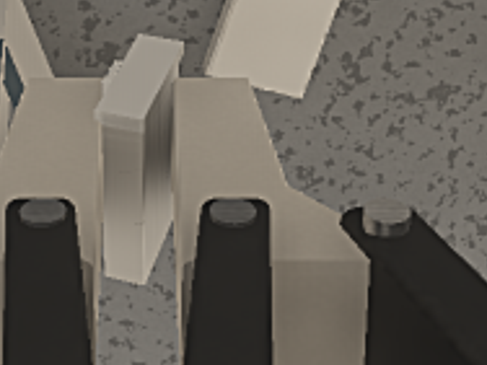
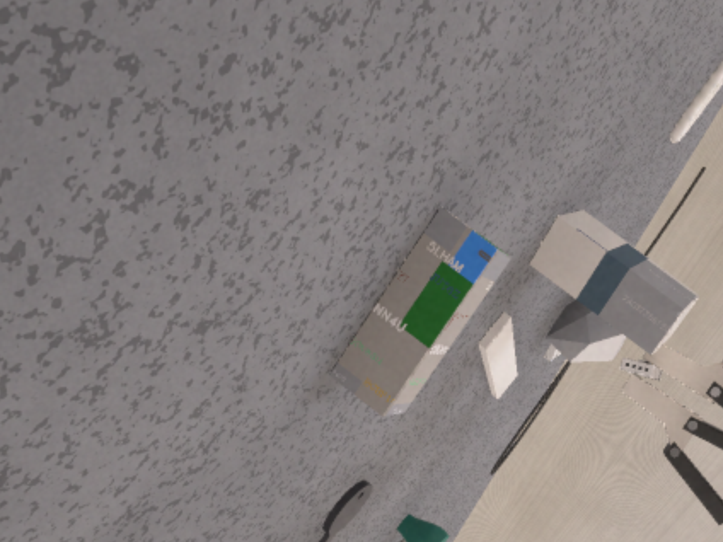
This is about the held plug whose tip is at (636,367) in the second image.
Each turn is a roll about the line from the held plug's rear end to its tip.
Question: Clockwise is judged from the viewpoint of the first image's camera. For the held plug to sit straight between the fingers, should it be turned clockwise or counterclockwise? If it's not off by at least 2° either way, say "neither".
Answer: Counterclockwise

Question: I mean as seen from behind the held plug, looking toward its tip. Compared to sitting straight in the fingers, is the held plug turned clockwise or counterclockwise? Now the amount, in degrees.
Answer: Clockwise, 18°

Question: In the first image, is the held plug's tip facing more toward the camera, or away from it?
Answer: Away

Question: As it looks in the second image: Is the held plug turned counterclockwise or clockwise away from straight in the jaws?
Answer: Counterclockwise

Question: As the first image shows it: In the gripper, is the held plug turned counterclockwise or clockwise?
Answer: Clockwise
